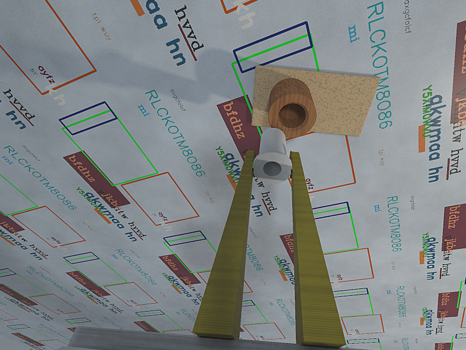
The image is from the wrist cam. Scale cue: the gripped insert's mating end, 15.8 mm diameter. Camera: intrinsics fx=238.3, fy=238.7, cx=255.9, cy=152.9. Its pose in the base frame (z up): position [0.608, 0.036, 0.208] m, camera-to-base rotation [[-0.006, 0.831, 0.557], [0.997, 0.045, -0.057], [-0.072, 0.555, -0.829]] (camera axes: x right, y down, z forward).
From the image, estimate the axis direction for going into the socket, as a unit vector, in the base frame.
[0.00, 0.00, -1.00]
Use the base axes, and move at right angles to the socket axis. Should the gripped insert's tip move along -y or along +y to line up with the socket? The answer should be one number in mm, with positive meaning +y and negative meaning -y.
11.0
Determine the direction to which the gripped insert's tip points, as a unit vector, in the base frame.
[0.00, 0.00, -1.00]
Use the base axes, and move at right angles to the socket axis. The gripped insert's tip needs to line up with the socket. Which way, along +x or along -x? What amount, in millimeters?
-x, 14.8 mm
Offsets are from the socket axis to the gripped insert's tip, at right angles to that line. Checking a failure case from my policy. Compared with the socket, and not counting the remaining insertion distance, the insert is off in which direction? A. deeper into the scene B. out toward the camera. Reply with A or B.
A
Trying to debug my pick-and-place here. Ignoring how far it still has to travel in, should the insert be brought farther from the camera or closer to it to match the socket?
Closer
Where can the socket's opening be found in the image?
(292, 117)
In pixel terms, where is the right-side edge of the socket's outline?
(306, 116)
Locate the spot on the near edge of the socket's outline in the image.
(291, 104)
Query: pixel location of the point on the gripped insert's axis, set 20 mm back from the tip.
(272, 156)
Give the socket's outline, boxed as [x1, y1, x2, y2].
[278, 104, 306, 129]
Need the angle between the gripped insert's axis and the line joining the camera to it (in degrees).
30°
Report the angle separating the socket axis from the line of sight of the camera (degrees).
25°
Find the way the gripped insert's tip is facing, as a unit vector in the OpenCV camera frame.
[0.07, -0.55, 0.83]
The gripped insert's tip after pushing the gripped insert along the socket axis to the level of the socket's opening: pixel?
(273, 137)
